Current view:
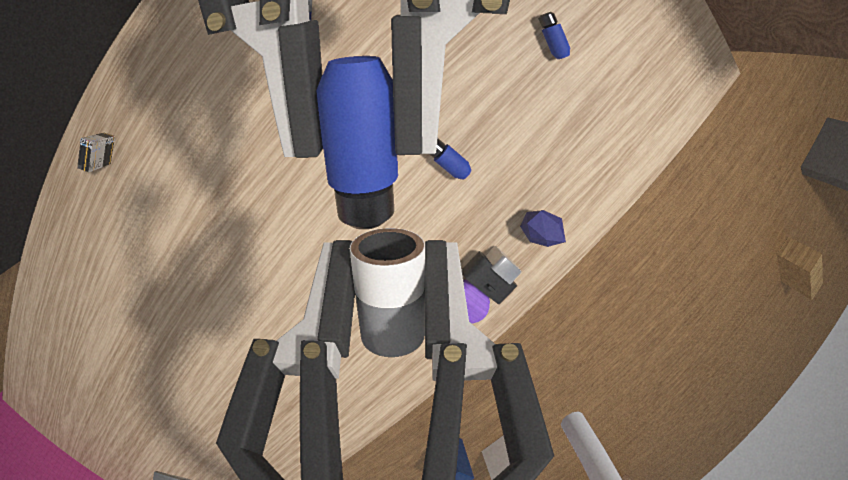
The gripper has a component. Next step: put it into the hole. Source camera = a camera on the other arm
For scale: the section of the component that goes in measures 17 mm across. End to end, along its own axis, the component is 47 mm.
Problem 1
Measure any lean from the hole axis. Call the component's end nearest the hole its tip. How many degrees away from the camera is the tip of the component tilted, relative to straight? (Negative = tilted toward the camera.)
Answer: 6°

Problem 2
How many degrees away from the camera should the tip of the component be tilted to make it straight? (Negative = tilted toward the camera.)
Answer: -6°

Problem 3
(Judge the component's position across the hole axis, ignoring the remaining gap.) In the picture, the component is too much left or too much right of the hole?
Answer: Too much left

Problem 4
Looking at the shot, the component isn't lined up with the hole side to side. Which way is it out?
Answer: Left

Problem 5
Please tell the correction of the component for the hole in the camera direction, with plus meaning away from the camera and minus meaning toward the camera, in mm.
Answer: -3.3 mm
